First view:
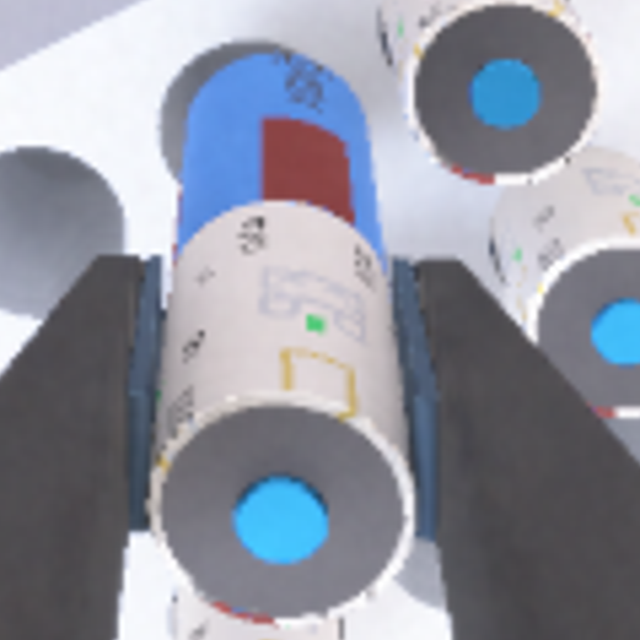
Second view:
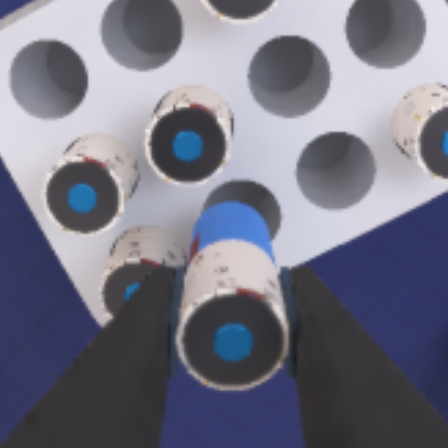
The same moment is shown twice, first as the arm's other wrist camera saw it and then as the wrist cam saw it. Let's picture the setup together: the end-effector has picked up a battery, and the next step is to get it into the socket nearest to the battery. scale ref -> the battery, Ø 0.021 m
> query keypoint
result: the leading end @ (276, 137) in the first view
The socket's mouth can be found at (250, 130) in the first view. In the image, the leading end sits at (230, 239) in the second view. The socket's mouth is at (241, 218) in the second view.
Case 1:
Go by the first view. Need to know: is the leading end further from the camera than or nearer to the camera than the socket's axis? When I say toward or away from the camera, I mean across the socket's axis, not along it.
nearer
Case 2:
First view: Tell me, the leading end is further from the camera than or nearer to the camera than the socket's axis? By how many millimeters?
nearer, 3 mm
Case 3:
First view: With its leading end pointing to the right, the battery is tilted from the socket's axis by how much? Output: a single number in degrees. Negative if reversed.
1
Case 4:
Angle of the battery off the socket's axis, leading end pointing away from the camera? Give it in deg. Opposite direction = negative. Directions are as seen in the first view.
-4
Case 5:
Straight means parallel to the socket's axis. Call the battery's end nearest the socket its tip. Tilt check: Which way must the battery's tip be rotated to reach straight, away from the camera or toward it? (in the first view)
The tip must be rotated 4° away from the camera.
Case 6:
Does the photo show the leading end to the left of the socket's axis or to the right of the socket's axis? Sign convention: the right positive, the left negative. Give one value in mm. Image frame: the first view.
3
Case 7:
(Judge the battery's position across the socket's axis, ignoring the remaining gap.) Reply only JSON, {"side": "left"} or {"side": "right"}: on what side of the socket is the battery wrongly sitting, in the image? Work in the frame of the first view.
{"side": "right"}
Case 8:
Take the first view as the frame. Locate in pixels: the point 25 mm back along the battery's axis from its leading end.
(277, 240)
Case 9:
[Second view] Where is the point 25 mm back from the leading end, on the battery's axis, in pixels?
(231, 267)
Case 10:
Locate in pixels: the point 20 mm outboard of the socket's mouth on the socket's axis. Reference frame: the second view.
(241, 242)
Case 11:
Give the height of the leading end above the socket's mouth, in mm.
10 mm
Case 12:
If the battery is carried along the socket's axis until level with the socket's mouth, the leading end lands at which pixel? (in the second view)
(230, 227)
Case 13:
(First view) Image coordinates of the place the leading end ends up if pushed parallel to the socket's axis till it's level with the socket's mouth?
(275, 108)
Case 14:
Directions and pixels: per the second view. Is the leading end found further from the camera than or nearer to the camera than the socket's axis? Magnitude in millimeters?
further, 3 mm
